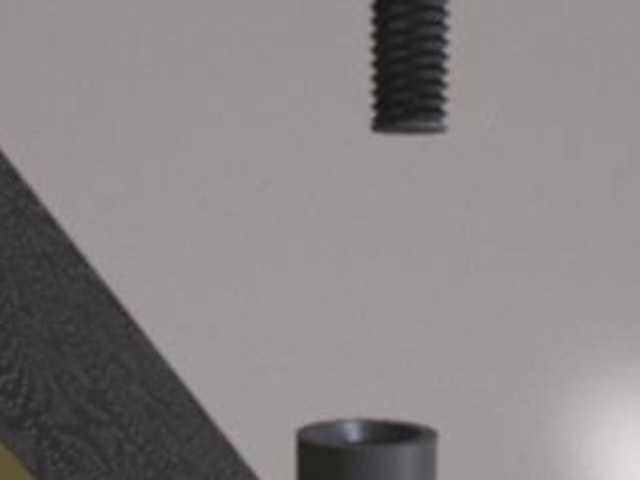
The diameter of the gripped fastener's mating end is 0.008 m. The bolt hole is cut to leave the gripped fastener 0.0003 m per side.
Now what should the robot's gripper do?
Swing the gripped fastener's rear end 5° towards the camera, pivoting on its tip. Move the gripped fastener 4 mm left and 3 mm away from the camera. Then slide it straight in.
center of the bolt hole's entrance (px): (366, 432)
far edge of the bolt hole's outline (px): (367, 424)
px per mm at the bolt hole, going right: 9.2
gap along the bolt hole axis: 31 mm
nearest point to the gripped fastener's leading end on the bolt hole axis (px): (369, 131)
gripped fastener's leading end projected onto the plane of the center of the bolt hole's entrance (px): (403, 438)
